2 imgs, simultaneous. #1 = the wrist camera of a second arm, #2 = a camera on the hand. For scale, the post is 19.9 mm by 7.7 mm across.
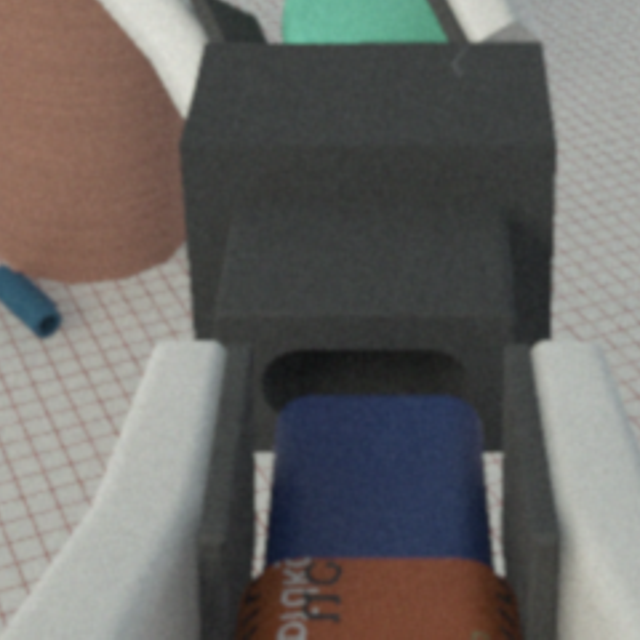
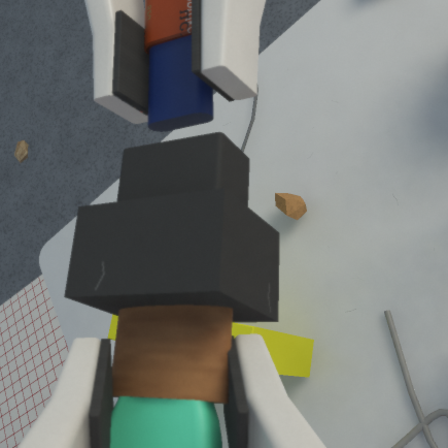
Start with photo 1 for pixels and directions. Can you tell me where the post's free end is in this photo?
(378, 430)
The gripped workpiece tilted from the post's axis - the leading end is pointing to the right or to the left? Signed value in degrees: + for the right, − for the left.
-1
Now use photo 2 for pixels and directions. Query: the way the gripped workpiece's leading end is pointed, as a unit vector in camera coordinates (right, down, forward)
[0.08, -0.90, 0.42]
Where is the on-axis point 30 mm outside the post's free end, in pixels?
(179, 229)
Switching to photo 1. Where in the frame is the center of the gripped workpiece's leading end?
(365, 385)
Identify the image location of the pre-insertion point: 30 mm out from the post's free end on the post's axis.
(378, 269)
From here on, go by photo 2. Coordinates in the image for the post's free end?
(180, 122)
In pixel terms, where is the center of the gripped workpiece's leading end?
(186, 153)
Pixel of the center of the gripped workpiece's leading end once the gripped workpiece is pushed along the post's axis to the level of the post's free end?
(186, 123)
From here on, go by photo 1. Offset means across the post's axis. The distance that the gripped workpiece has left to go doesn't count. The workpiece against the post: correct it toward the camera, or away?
toward the camera
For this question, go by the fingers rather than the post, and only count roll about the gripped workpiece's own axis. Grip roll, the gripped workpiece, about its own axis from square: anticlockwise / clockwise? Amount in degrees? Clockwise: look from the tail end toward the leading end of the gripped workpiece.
30 deg anticlockwise
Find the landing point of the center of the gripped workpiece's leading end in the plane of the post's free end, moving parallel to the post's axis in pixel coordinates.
(364, 440)
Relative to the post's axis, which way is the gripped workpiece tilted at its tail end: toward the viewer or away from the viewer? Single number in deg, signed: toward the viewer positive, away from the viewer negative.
+7
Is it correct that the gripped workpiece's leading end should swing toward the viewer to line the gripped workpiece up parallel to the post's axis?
yes
